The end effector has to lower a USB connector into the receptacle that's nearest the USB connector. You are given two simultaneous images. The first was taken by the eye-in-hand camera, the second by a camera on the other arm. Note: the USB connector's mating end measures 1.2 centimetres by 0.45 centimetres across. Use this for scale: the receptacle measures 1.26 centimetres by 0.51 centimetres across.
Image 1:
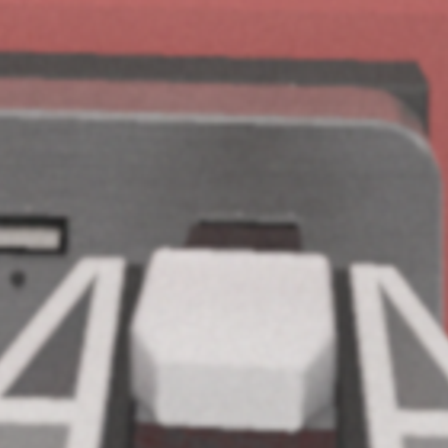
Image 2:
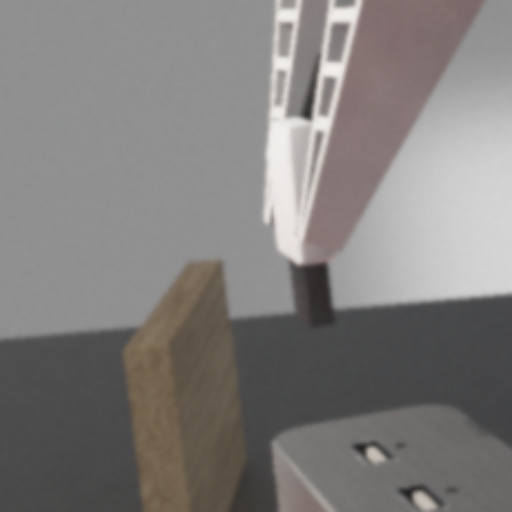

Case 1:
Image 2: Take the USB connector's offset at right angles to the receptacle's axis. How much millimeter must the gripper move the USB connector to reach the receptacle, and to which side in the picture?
7.8 mm to the right
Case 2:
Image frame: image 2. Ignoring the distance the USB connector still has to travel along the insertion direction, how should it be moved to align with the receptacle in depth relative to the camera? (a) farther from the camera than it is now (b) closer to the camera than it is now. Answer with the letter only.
a
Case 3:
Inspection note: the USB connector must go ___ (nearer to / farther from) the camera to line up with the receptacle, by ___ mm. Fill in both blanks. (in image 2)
Farther from, 2.1 mm
